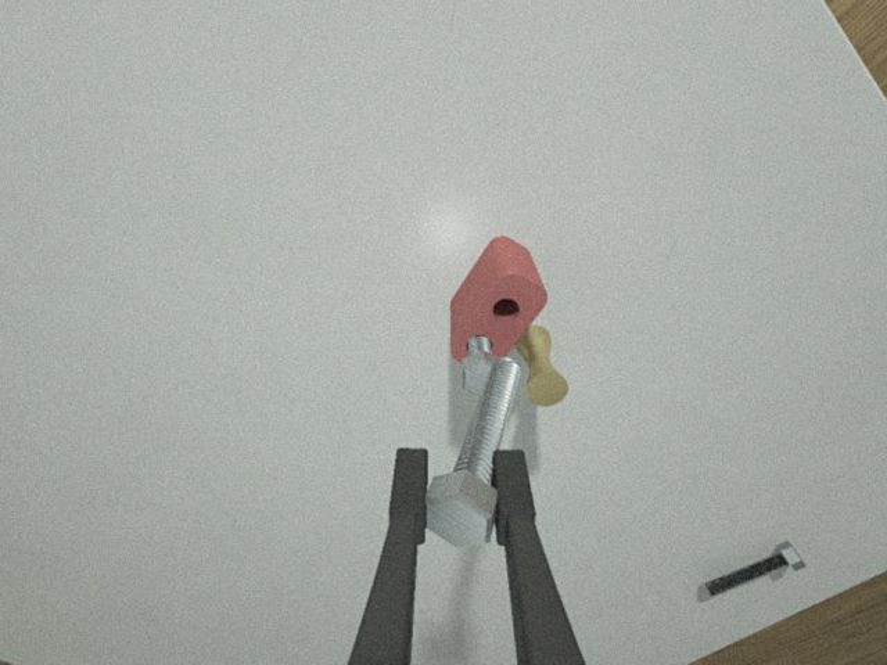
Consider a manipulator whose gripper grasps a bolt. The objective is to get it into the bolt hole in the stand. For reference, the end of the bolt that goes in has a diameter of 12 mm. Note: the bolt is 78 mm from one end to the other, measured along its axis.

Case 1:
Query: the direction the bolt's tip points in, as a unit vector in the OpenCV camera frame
[0.28, -0.47, 0.83]
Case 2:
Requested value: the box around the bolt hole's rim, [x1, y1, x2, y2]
[492, 298, 519, 322]
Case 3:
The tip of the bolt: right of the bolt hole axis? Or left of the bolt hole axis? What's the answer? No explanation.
Left
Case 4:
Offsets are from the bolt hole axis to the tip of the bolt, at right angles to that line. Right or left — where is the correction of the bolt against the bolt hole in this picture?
Right
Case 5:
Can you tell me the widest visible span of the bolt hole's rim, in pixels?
27
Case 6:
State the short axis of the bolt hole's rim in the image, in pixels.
24
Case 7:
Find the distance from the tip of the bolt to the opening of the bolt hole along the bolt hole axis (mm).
52.6
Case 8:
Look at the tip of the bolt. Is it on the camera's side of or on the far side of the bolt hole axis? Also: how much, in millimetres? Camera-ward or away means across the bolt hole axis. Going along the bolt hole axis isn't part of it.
1.5 mm to the camera's side
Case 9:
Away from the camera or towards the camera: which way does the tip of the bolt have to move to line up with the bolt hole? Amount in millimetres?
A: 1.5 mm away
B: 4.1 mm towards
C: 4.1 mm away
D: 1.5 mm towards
A
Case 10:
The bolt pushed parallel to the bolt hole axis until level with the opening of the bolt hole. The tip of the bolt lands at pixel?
[495, 310]
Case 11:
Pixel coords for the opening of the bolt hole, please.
[505, 310]
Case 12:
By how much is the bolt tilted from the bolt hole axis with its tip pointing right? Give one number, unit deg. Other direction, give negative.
15
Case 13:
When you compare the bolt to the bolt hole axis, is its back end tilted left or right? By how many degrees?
15° left
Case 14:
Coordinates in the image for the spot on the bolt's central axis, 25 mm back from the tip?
[494, 406]
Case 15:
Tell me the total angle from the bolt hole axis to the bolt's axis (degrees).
16
